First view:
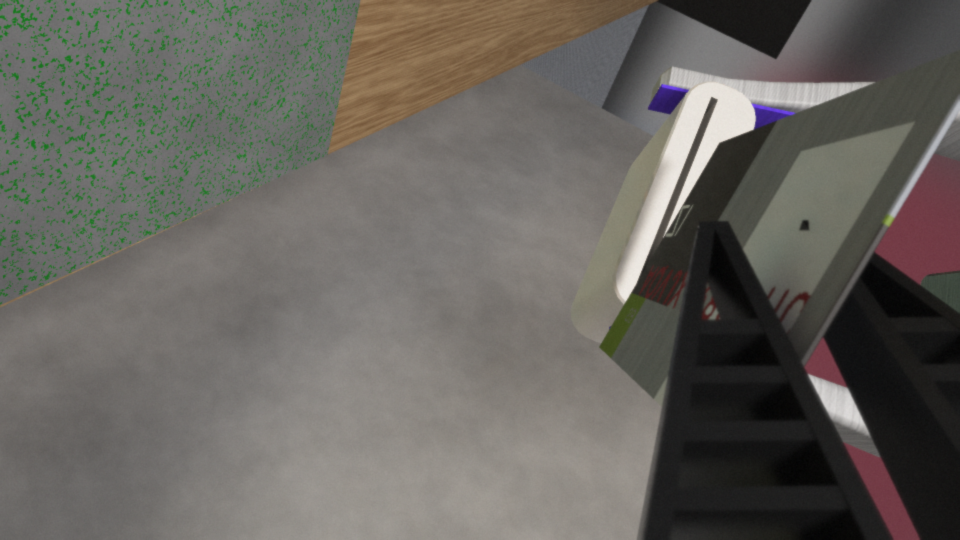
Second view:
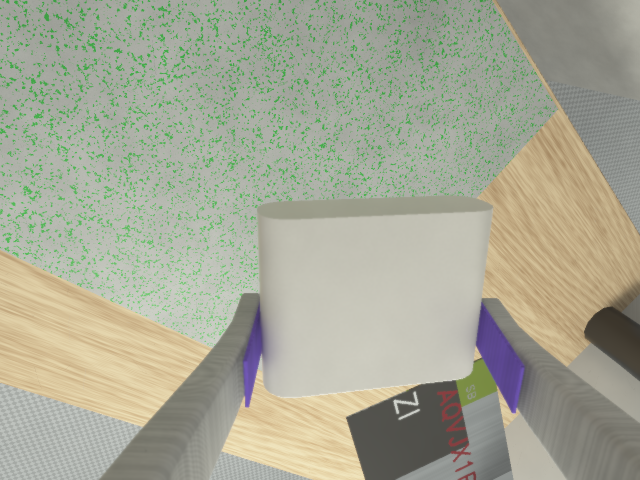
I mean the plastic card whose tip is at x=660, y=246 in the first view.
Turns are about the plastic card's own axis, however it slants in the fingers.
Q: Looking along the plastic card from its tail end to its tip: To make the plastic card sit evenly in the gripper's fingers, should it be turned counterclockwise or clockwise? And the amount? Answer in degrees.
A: 30° counterclockwise
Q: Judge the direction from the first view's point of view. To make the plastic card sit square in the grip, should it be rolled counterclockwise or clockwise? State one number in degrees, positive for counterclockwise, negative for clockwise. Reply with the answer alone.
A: 30
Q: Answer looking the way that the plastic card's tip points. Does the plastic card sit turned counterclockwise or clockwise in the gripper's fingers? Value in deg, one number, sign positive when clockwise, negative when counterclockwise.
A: 30
